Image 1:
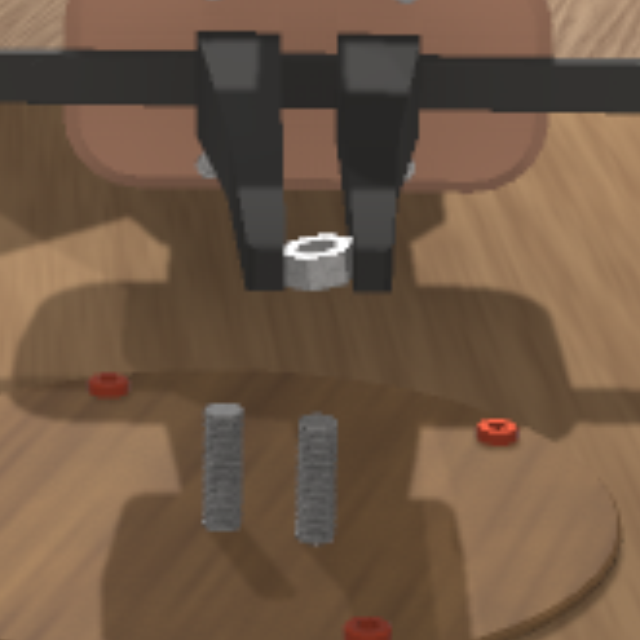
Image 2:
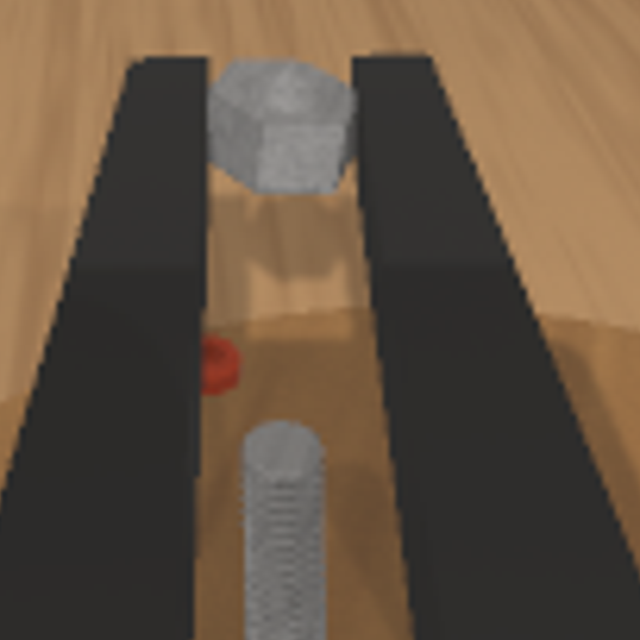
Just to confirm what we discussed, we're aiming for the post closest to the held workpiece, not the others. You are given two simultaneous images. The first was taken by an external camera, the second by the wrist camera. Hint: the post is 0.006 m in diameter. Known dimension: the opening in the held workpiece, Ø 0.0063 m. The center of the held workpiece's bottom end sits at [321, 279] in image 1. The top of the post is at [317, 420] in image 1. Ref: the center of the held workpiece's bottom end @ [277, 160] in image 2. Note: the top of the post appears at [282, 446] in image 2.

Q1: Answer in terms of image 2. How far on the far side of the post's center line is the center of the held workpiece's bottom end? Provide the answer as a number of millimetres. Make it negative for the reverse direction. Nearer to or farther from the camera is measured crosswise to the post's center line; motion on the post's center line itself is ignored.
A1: 0
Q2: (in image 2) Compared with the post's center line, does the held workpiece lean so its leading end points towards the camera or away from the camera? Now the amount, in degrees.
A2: away, 0.1 deg
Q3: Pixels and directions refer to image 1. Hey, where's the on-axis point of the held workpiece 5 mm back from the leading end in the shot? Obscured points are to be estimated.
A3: [316, 247]
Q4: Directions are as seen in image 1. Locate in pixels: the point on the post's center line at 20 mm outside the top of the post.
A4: [320, 291]
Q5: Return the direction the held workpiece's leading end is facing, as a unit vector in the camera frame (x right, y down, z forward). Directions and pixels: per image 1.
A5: [0.13, 0.95, 0.28]
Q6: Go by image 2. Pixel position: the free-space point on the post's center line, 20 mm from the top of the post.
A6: [277, 183]
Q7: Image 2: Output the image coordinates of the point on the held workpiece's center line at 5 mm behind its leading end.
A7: [286, 92]
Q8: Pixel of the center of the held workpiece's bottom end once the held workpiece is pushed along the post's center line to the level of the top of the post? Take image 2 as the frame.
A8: [282, 446]
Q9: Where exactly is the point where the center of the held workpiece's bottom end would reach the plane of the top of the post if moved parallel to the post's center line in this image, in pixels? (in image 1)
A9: [317, 420]
